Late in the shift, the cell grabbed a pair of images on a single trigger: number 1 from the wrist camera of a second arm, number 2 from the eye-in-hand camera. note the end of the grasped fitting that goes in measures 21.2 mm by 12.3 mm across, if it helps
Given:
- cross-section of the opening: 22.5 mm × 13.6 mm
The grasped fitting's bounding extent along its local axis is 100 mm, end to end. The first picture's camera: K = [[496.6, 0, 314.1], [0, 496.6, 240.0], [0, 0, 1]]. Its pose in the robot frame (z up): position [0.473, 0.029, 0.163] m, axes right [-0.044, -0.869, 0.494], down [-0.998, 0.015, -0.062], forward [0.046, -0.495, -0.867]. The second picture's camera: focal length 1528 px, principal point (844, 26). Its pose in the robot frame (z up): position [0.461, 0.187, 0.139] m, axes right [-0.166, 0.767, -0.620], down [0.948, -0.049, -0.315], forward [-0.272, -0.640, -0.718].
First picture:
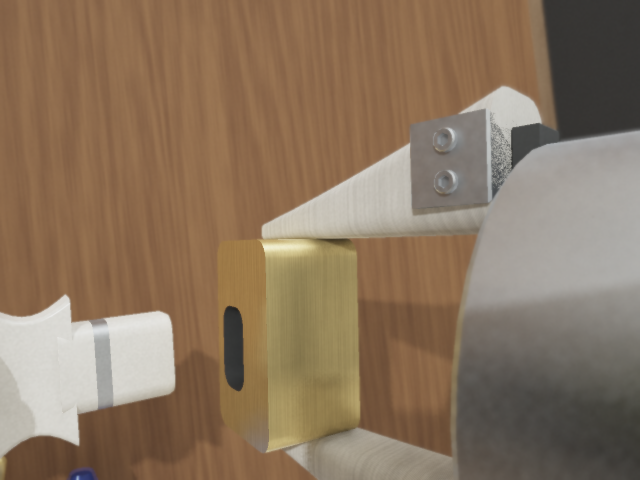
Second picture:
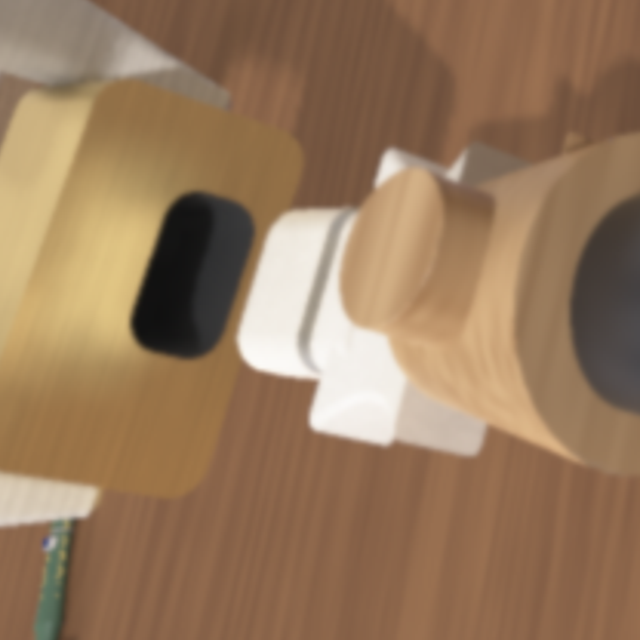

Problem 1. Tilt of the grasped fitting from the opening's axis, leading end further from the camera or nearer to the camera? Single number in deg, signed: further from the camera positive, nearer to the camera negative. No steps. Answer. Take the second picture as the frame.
-1

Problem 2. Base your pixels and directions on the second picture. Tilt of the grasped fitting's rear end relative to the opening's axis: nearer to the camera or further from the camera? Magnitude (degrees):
1 degree further

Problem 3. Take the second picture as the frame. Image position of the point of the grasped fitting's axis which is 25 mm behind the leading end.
(399, 295)

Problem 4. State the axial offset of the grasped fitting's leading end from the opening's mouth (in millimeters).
16.0

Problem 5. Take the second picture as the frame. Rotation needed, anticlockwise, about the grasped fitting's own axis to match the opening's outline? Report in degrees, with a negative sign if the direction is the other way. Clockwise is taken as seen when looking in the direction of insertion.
1

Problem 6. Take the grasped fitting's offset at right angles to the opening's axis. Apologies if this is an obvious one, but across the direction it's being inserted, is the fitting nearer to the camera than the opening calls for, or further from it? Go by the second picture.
further

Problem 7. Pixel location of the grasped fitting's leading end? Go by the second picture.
(293, 292)

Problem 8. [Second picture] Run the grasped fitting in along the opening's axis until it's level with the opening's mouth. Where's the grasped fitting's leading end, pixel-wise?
(236, 286)

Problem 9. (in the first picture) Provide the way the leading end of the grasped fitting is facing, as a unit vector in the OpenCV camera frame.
[0.85, -0.06, 0.52]

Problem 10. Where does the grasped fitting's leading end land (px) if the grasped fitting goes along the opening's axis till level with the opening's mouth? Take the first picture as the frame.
(224, 343)

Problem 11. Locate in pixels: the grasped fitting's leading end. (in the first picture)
(167, 351)

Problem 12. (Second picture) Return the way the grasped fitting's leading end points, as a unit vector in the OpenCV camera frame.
[-0.76, 0.10, 0.65]

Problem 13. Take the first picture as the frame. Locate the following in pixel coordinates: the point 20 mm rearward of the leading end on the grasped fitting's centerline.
(85, 365)

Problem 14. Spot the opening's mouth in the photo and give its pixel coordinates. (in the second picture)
(194, 274)

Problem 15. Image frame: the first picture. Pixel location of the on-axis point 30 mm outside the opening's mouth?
(116, 363)

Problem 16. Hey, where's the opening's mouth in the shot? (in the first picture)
(233, 347)
